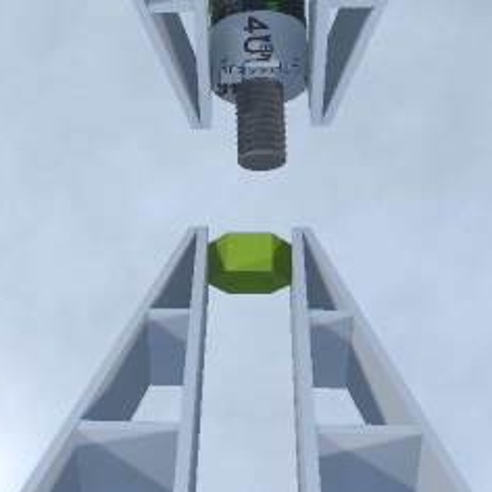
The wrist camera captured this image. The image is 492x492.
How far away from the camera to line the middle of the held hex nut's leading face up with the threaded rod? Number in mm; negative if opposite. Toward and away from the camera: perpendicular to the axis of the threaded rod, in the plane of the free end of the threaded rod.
-15.2

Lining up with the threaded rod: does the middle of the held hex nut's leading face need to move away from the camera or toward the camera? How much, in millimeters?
15.2 mm toward

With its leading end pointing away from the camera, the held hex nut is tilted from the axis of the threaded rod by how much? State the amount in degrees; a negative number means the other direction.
1

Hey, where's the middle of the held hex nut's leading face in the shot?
(249, 244)

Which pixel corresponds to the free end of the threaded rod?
(262, 162)

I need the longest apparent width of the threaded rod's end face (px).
48

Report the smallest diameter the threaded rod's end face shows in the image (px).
18

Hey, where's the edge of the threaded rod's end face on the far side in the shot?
(262, 171)

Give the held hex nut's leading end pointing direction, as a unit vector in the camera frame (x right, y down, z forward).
[0.02, -0.95, 0.30]

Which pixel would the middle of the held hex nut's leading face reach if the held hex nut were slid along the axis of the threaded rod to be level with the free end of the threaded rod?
(248, 196)

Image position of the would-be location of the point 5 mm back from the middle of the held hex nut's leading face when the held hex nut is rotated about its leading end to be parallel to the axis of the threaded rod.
(250, 272)

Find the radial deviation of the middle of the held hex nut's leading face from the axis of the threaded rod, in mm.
15.4
